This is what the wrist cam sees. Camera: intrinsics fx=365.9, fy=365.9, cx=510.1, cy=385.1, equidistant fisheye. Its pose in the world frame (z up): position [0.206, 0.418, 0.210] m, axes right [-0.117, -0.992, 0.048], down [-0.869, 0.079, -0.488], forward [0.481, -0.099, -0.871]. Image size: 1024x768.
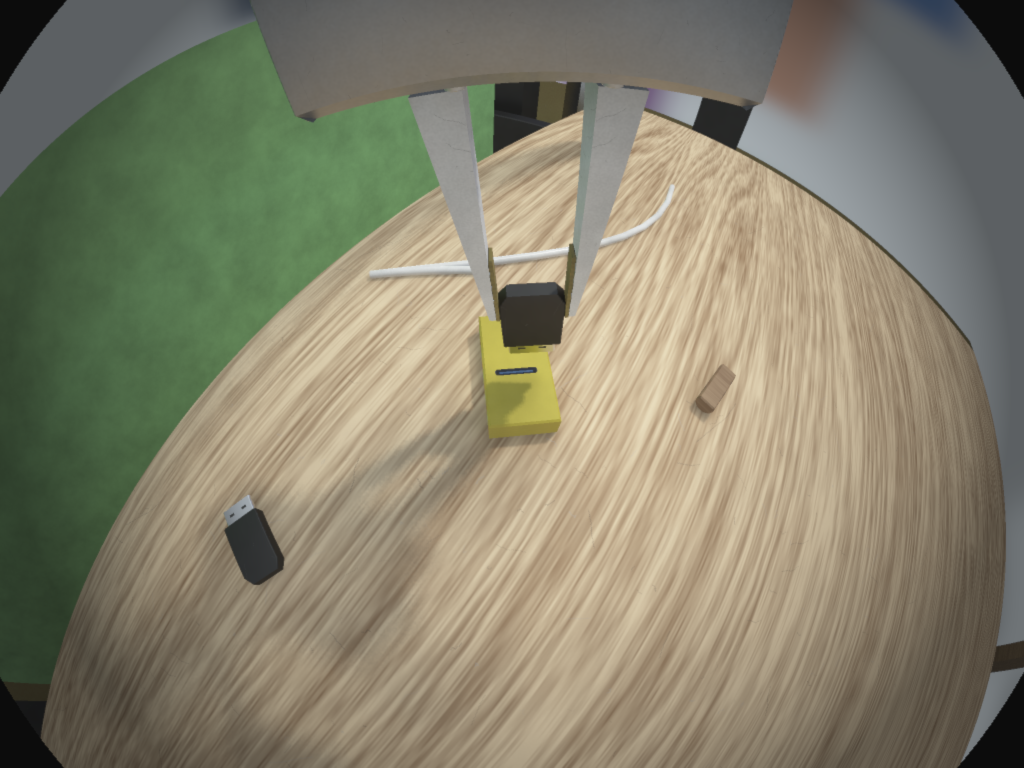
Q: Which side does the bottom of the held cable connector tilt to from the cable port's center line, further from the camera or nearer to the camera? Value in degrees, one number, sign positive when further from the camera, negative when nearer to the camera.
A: 5
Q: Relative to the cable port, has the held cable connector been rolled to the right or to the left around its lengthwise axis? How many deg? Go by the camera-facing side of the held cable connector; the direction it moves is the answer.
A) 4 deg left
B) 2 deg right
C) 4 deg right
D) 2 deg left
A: A
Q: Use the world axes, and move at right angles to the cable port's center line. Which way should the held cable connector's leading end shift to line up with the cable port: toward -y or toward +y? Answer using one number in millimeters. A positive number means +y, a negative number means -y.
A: 7.3
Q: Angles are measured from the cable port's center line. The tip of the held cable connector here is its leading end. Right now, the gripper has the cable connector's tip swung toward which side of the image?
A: Right
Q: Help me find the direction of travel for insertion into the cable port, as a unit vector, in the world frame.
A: [0.00, 0.00, -1.00]
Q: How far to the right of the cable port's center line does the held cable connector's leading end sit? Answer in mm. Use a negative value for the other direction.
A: 7.2
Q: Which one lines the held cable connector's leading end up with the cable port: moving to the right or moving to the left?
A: Left
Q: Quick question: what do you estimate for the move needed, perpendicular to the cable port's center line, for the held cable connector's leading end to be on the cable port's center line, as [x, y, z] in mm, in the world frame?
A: [0.7, 7.3, 0.0]
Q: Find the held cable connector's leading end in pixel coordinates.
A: (531, 349)
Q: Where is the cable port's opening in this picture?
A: (516, 371)
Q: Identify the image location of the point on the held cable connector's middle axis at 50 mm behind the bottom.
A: (531, 293)
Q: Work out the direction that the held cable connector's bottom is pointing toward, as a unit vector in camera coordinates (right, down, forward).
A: [0.05, 0.42, 0.91]
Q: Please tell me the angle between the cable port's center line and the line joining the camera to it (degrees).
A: 32 deg
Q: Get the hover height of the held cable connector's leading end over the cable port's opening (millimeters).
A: 23.5 mm
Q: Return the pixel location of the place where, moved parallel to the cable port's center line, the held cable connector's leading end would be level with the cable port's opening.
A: (528, 371)
